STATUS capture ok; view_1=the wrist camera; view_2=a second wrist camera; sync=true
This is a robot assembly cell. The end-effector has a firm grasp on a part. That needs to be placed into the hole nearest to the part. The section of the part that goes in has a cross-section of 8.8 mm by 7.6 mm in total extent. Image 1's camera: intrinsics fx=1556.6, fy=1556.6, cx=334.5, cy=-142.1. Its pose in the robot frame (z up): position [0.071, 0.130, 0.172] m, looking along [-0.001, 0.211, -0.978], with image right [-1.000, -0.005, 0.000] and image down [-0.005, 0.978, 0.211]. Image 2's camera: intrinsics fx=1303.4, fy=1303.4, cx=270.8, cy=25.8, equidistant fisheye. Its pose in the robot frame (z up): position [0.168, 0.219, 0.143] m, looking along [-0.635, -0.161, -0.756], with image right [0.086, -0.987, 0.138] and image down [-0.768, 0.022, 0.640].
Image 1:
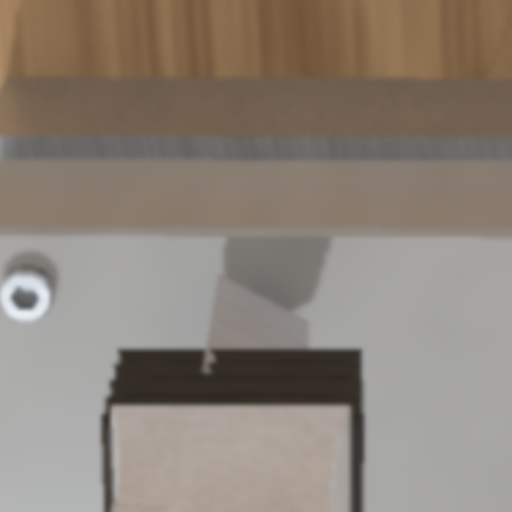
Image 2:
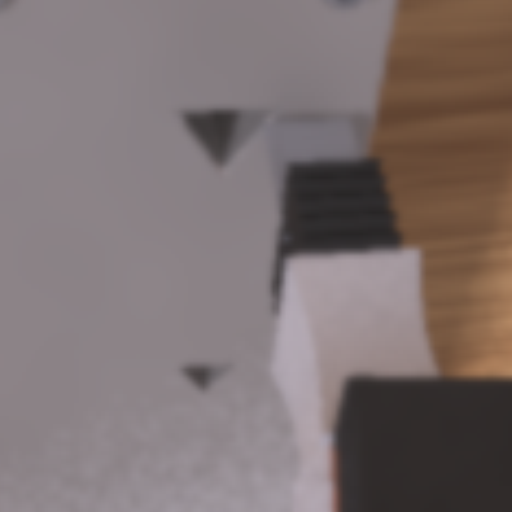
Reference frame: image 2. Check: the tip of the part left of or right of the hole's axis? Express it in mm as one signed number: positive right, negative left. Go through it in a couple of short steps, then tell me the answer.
Tip at (303, 137), hole at (226, 133)
Gap along the axis ≈ 1.1 mm
Pushed straight in, it lands at (301, 130)
Its miss has a component of 74.4 px right
Scale that way ≈ 10.03 px/mm
Offset = 74.4 / 10.03 = 7.4 mm
Answer: 7.4
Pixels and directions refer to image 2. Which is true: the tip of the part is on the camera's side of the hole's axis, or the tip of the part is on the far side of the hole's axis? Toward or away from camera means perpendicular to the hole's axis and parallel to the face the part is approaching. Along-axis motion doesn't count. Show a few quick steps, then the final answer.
Image 2: tip at (303, 137), hole at (226, 133)
Image 1: tip at (249, 319), hole at (251, 394)
Let g be the gap along the axis, d the offset away from image 2's camera, and s the offset to the right in image 2
s ≈ 7.4 mm
In image 2 it looks 1.7 mm out along the axis: 0.71 g + 0.7 d - 0.03 s = 1.7
In image 1 it looks -0.8 mm across the axis (right is positive): 0.95 d - 0.31 s = -0.8
Solving: g = 1.2 mm, d = 1.6 mm
Answer: Far side
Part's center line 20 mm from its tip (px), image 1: (234, 459)
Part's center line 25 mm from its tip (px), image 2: (347, 338)
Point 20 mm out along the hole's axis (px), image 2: (252, 290)
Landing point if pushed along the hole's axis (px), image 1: (249, 313)
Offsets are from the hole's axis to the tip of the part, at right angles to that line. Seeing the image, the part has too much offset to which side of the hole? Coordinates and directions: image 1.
The left
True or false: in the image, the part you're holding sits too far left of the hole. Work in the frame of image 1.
True
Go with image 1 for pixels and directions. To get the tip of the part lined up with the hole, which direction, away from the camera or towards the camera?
Away
